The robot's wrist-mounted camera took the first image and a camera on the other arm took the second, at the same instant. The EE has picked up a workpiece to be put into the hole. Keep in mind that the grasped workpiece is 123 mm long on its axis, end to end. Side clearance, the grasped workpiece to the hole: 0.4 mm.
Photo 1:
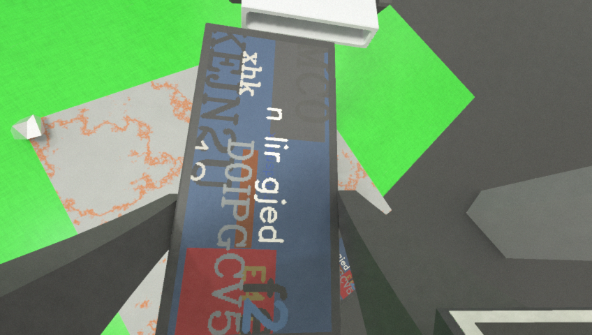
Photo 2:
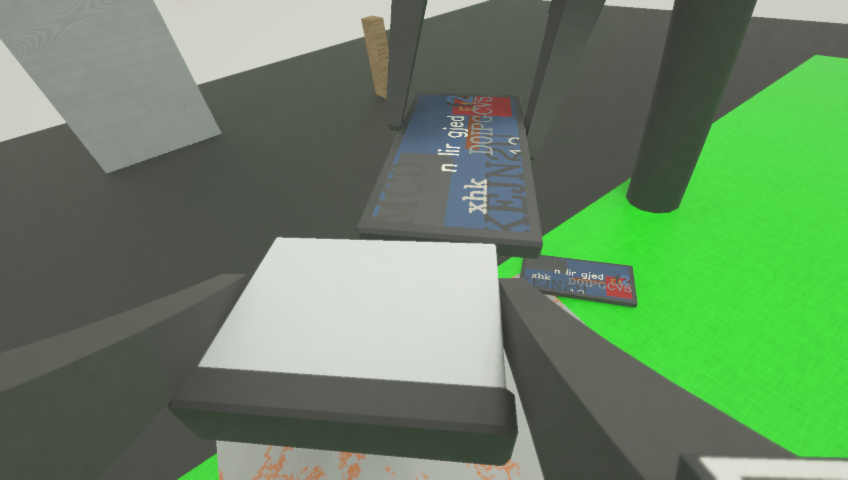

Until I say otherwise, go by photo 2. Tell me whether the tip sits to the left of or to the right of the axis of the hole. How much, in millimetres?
17.9 mm right

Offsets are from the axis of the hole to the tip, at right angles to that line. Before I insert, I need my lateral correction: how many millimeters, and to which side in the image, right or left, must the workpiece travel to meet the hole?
17.9 mm, left

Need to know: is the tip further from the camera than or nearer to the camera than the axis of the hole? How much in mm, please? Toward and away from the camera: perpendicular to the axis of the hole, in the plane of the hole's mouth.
2.7 mm nearer

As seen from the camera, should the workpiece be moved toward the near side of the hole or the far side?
far

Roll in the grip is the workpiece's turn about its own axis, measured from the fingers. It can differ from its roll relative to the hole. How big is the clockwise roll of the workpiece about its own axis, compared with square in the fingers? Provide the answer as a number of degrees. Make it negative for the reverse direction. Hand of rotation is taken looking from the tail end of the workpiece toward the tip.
+12

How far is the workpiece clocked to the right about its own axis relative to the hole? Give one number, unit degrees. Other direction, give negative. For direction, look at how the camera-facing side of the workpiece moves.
+2

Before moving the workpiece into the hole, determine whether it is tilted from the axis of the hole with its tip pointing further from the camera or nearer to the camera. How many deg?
1 degree further

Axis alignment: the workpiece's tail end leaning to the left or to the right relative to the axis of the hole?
right

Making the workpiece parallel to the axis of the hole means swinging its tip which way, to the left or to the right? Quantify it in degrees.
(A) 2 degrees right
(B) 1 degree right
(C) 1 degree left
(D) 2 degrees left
A
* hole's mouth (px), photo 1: [310, 29]
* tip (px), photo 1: [272, 36]
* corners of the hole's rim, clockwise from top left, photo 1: [248, 12], [371, 32], [363, 44], [247, 27]
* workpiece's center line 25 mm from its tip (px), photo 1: [269, 84]
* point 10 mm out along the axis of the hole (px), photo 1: [311, 47]
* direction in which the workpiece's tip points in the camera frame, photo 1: [0.03, -0.96, 0.29]
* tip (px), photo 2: [446, 245]
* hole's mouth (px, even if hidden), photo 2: [385, 257]
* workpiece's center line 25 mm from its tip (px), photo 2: [452, 199]
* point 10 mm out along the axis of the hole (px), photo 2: [390, 236]
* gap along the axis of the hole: 6.9 mm
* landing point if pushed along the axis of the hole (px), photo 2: [445, 261]
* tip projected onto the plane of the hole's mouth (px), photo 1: [272, 24]
